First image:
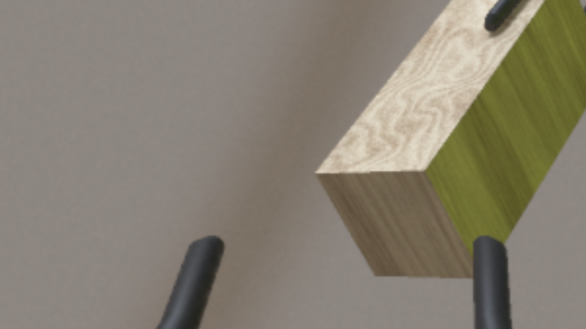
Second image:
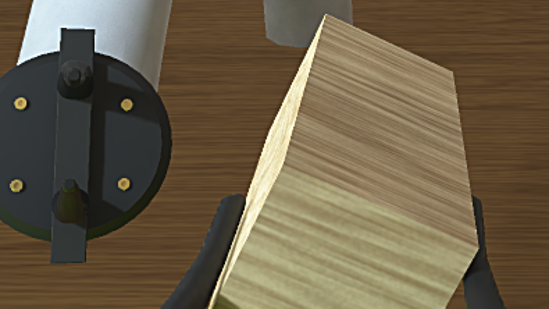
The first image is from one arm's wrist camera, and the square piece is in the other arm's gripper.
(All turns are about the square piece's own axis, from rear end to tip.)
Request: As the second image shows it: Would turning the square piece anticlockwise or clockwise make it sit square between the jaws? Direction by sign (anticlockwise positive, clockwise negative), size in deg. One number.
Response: 26
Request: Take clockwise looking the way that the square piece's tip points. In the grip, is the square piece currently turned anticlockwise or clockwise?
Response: Clockwise
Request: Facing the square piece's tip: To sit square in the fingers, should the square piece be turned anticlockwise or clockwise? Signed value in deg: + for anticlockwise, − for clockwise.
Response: -26
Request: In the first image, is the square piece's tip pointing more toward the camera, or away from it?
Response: Toward
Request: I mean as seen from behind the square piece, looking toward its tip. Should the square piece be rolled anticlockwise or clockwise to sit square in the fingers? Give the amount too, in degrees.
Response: Anticlockwise, 26°
